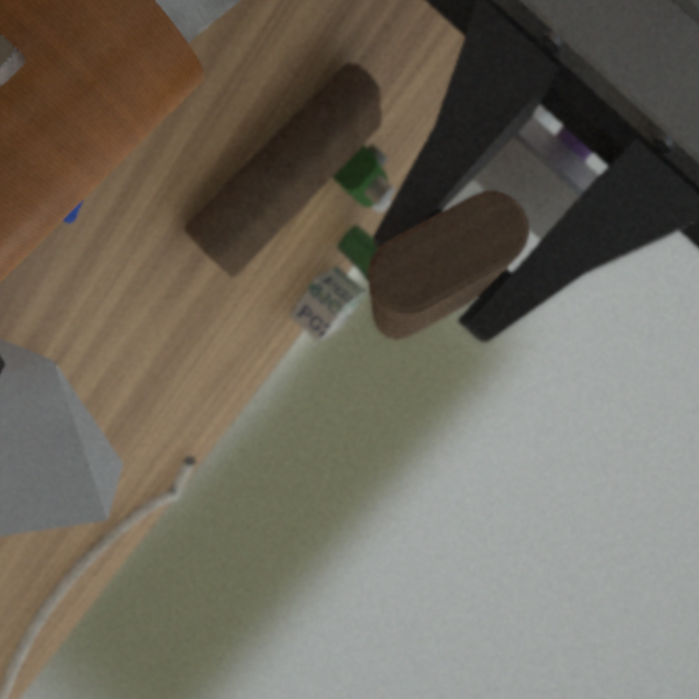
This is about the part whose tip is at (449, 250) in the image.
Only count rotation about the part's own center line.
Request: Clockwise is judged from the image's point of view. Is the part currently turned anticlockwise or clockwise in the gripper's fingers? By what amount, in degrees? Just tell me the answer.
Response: 18° clockwise
